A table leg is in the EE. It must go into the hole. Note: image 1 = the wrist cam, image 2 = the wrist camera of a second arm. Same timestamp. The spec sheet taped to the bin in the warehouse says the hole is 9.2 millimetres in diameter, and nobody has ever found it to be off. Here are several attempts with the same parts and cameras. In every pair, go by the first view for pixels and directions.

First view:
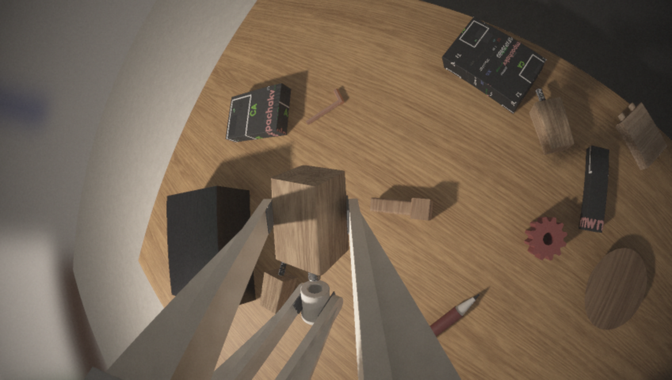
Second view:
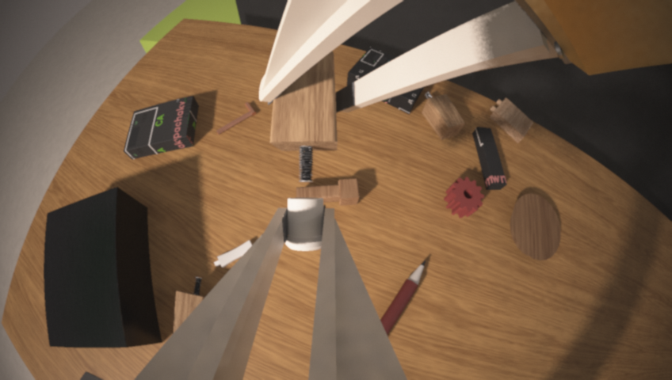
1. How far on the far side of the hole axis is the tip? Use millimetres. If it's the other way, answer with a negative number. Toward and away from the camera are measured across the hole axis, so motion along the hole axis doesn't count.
-0.2
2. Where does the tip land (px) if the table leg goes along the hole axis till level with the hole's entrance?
(315, 288)

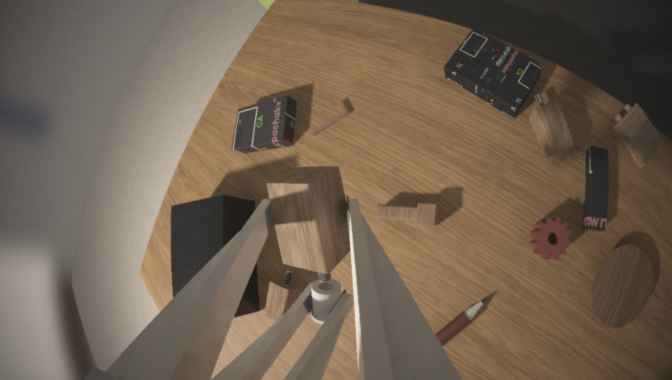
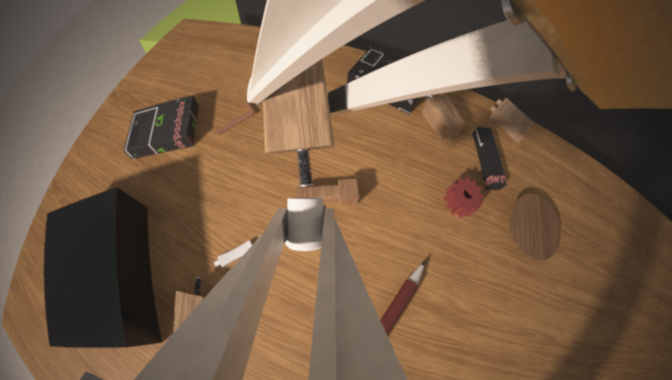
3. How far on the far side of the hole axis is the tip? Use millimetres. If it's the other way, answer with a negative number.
-1.8
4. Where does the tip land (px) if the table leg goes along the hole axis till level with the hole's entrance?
(325, 287)

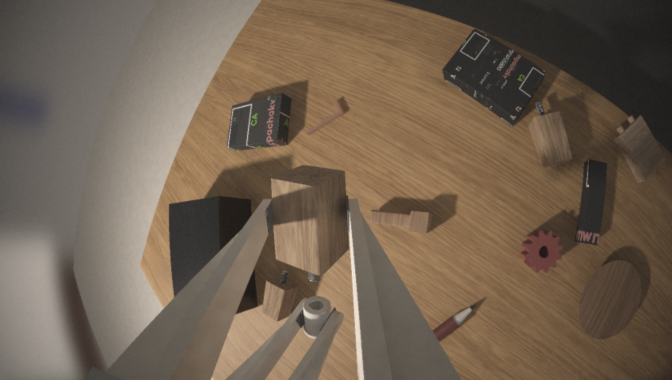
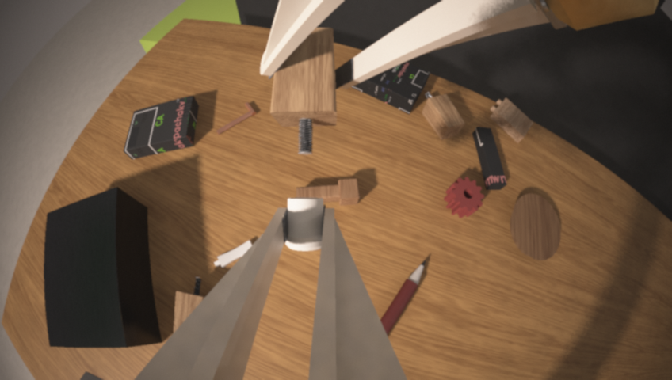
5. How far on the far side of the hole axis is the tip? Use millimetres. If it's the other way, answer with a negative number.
0.0
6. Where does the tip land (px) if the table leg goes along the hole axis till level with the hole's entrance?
(316, 304)

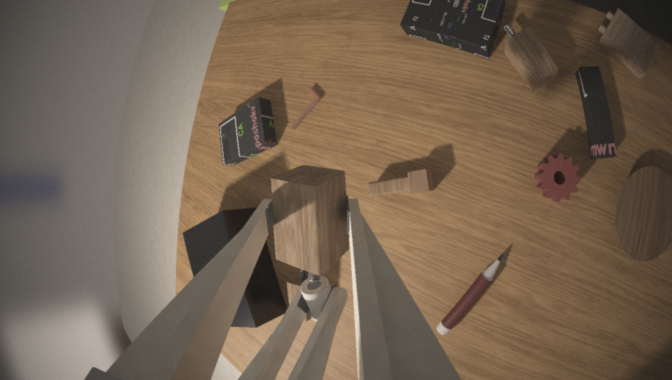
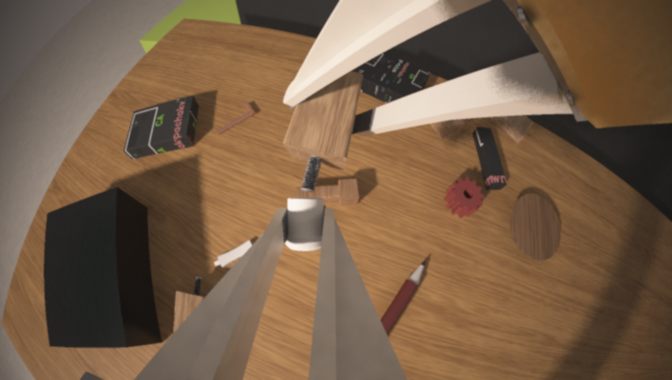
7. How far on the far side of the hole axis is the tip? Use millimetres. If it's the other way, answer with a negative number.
0.7
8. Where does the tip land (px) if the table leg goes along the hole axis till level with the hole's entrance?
(316, 282)

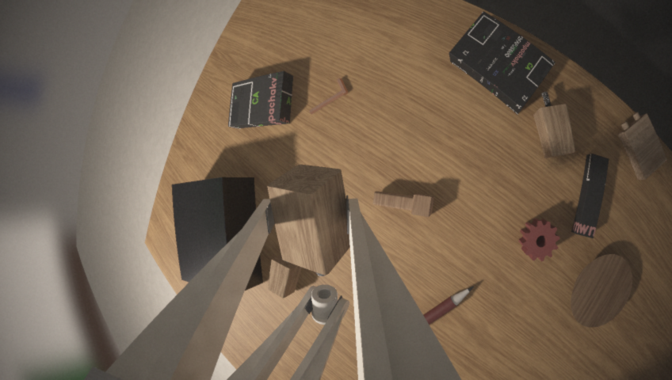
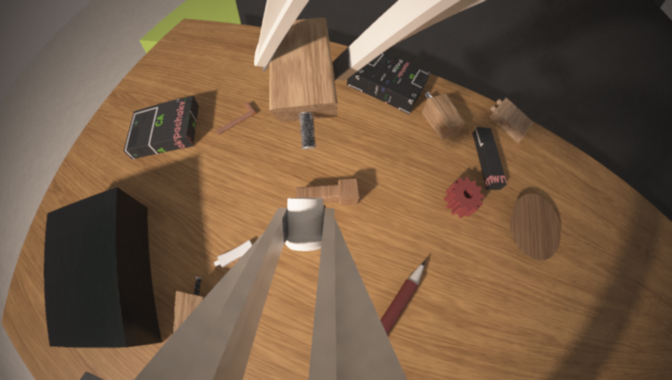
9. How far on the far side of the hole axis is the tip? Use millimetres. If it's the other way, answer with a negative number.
-4.2
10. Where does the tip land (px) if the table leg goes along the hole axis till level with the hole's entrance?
(324, 297)
